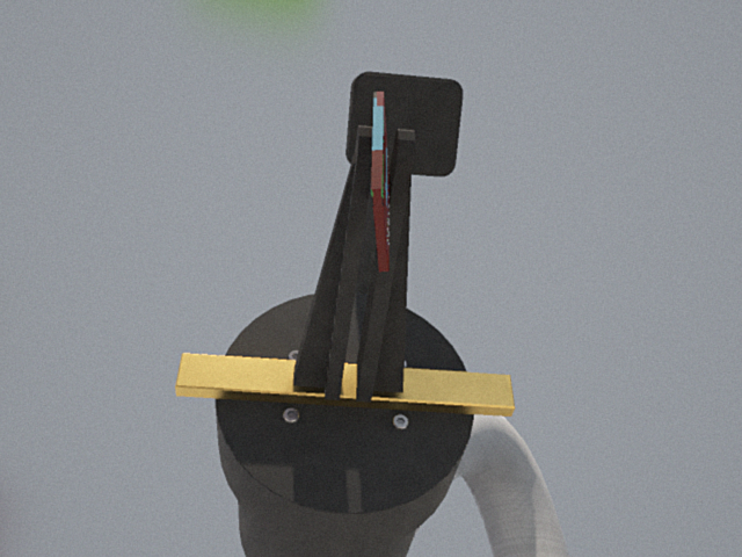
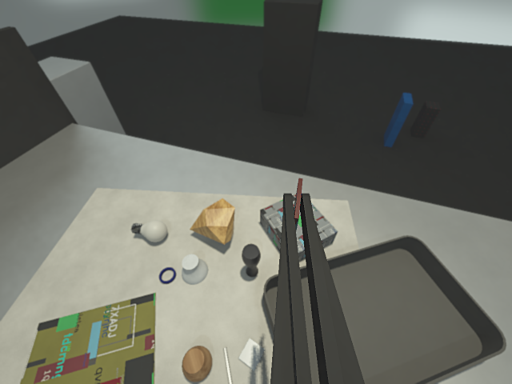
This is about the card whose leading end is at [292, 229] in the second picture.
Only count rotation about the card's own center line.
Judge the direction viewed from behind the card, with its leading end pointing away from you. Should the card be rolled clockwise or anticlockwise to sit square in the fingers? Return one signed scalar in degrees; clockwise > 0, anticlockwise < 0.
-10
